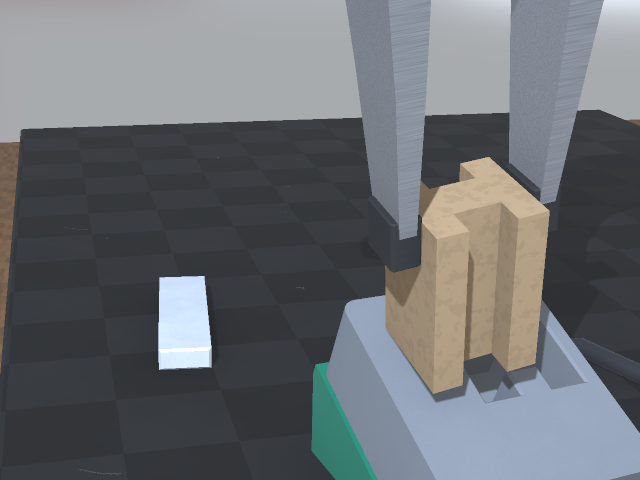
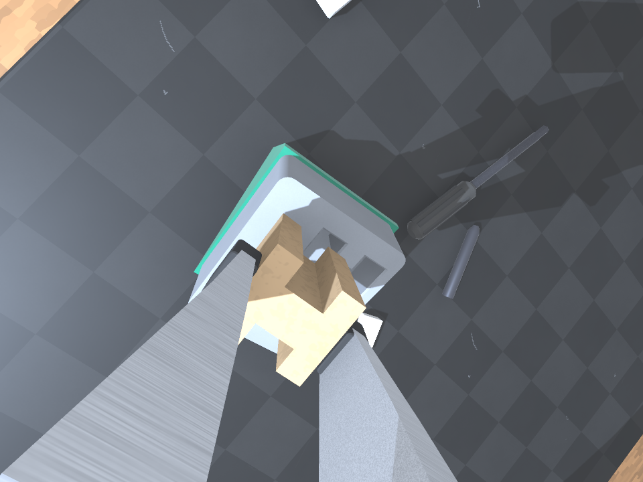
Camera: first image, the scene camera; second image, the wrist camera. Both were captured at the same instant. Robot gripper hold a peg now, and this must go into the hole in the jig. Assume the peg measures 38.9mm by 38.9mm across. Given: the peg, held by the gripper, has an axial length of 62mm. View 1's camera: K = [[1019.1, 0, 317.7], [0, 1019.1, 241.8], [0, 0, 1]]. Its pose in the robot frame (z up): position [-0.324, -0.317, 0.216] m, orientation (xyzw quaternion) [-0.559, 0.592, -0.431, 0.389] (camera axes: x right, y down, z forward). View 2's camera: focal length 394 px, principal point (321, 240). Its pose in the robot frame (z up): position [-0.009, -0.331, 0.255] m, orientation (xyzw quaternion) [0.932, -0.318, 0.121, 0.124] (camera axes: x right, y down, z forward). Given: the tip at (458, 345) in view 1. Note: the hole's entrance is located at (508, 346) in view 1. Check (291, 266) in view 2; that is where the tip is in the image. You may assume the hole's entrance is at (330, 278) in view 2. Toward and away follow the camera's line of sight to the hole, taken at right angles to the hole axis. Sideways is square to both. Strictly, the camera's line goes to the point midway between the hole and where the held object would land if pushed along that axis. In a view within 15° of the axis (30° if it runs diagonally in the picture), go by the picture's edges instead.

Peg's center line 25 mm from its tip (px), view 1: (460, 287)
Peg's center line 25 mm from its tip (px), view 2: (290, 283)
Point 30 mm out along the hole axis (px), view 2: (335, 313)
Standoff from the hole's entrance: 8.3 mm
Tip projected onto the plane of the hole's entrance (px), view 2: (291, 257)
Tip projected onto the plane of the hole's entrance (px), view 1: (452, 361)
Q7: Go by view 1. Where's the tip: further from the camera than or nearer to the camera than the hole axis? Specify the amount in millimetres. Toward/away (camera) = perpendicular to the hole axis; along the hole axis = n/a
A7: 18.7 mm nearer
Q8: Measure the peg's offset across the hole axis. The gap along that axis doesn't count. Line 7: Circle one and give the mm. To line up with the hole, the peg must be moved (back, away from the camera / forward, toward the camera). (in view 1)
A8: Back, away from the camera, 18.7 mm
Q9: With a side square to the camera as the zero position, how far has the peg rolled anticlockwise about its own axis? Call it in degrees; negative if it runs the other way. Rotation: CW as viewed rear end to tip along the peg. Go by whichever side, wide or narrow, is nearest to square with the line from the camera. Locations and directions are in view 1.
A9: 29
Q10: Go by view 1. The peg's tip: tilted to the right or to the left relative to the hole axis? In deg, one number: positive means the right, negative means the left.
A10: 15
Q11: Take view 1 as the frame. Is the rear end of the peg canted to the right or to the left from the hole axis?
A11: Left
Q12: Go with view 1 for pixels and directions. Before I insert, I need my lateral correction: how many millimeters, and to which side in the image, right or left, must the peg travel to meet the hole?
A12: 16.5 mm, right
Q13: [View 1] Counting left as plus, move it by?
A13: -16.5 mm
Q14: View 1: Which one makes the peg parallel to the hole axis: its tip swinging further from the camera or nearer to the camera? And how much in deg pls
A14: 2° further
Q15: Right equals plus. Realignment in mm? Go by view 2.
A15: 20.0 mm
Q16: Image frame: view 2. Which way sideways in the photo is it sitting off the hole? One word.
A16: left
